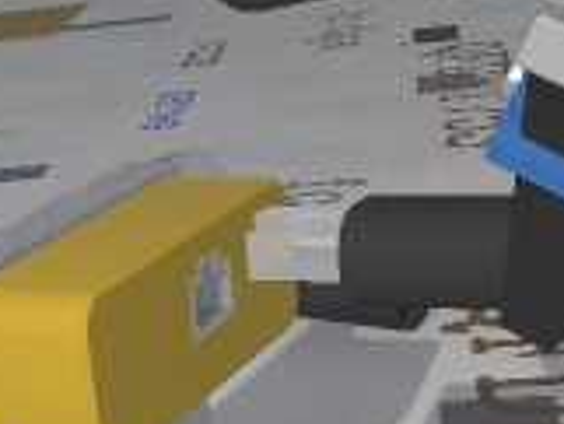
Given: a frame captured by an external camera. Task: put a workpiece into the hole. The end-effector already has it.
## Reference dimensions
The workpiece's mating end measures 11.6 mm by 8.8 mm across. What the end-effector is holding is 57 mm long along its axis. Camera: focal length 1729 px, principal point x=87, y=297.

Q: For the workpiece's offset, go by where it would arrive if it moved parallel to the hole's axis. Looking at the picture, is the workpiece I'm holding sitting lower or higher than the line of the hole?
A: higher

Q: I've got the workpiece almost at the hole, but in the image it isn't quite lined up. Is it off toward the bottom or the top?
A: top

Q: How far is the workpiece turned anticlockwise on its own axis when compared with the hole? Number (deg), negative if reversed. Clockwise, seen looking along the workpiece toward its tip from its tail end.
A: -3.9

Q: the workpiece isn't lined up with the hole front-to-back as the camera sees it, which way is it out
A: forward, toward the camera

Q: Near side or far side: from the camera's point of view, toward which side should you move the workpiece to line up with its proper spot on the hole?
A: Far side
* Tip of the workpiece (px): x=262, y=247
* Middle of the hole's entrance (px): x=212, y=298
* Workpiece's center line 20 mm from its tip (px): x=394, y=250
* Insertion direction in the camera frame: [-0.87, -0.03, 0.50]
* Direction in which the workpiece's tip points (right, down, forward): [-0.87, -0.03, 0.50]
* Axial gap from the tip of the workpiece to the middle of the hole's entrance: 10 mm
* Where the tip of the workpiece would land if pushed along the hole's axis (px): x=203, y=246
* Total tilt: 0.0°
